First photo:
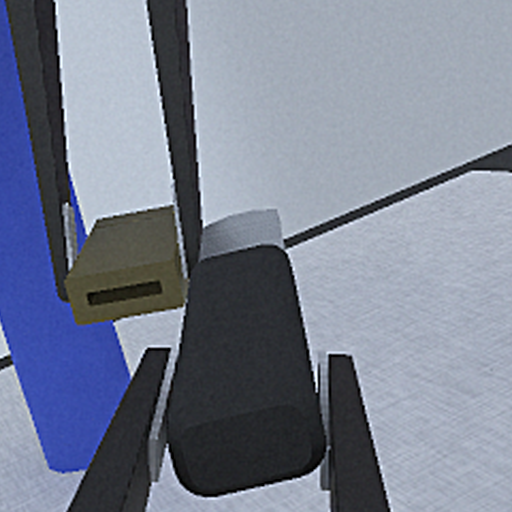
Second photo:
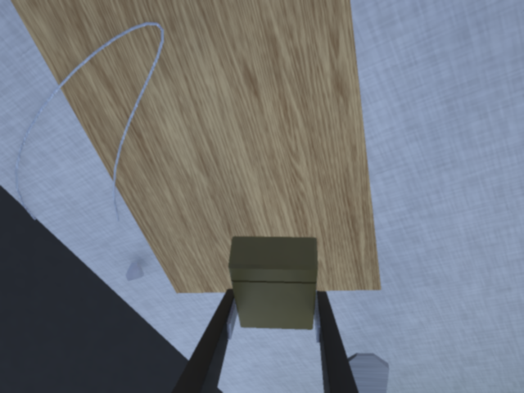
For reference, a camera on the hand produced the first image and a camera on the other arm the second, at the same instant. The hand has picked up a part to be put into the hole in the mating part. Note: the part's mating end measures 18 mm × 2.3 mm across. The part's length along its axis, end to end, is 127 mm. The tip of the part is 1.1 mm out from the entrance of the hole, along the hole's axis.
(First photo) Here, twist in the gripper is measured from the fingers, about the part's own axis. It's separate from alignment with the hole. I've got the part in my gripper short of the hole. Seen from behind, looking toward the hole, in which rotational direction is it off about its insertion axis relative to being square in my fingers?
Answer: Counter-clockwise
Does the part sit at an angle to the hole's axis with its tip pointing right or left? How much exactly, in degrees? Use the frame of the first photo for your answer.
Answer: left, 1°
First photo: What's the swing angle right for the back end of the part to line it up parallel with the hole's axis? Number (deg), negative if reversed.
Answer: -1
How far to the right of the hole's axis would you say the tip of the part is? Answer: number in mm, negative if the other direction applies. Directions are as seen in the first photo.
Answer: 22.5
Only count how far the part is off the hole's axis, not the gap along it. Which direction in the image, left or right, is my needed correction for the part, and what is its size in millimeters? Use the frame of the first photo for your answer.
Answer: Left, 22.5 mm
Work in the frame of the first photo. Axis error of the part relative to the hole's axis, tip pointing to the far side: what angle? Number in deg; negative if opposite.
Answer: 9
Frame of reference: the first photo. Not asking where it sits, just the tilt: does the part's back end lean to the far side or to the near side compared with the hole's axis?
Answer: near side
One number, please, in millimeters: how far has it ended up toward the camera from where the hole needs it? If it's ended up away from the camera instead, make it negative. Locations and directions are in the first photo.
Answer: +29.0 mm
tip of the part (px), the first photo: (241,215)
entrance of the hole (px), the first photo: (124,293)
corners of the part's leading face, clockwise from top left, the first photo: (227,216), (253,210), (254,214), (229,220)
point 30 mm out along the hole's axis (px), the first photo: (102,351)
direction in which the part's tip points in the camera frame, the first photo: [0.02, -0.10, 1.00]
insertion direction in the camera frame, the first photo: [0.08, -0.23, 0.97]
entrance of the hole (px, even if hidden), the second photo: (276,313)
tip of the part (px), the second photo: (365,354)
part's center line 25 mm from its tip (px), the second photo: (363,386)
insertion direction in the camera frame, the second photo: [-0.05, -0.69, -0.72]
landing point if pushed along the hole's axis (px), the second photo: (365,353)
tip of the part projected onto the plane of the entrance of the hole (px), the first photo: (241,213)
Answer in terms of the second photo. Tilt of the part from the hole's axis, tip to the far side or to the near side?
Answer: far side
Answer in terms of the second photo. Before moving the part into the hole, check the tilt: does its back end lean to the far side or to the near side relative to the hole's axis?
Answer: near side
